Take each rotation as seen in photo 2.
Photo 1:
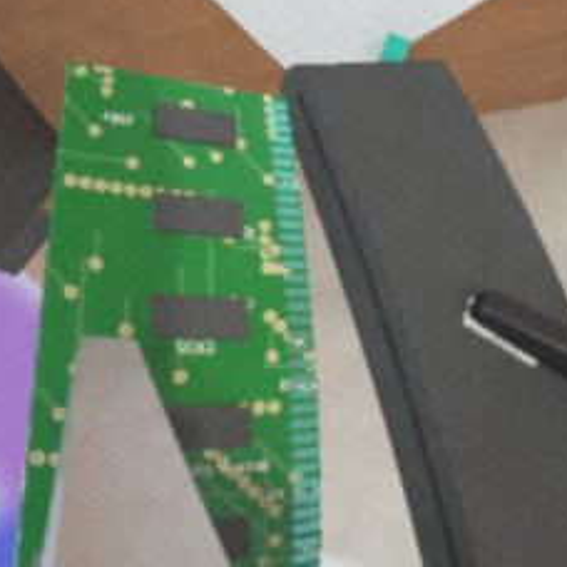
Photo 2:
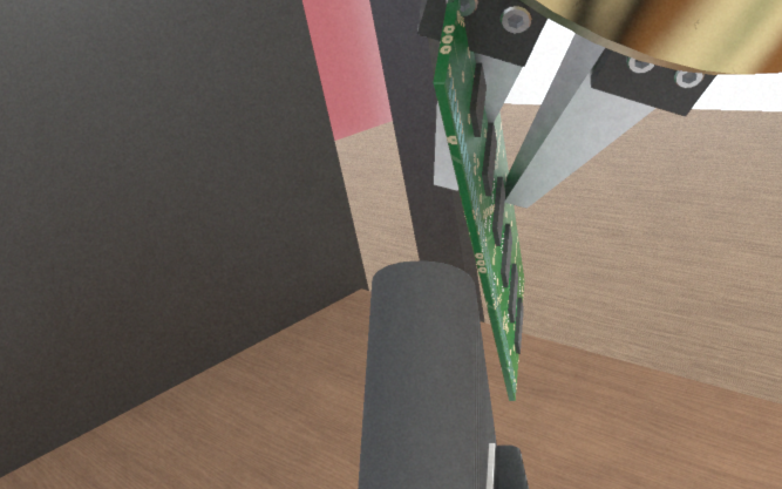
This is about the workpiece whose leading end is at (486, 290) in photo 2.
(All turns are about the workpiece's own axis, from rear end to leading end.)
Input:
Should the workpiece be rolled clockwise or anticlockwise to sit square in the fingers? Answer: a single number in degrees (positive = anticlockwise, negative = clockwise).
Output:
-26
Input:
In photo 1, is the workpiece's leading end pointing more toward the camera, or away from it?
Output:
away
